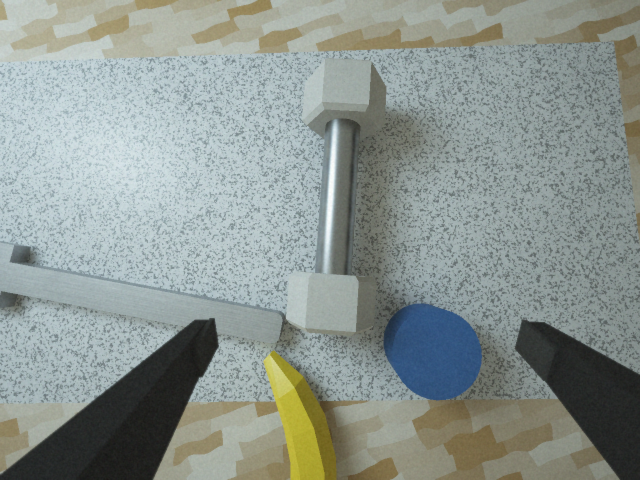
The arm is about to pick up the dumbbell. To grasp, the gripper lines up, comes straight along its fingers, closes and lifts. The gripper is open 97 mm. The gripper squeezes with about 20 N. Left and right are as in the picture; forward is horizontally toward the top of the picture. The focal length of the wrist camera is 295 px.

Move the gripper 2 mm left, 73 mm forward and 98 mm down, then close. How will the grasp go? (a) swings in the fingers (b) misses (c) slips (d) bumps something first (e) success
e

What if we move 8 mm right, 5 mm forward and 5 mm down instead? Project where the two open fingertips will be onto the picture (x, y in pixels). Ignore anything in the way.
(247, 315) and (531, 316)

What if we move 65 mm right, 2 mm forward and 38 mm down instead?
(390, 311) and (609, 312)

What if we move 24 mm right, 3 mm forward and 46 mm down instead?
(302, 306) and (506, 307)

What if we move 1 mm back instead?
(217, 333) and (516, 335)

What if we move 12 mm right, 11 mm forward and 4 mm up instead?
(250, 300) and (561, 301)

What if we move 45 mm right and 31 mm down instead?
(348, 317) and (580, 318)

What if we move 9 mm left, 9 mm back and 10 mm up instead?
(172, 371) and (510, 374)

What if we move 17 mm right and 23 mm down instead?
(279, 320) and (523, 321)
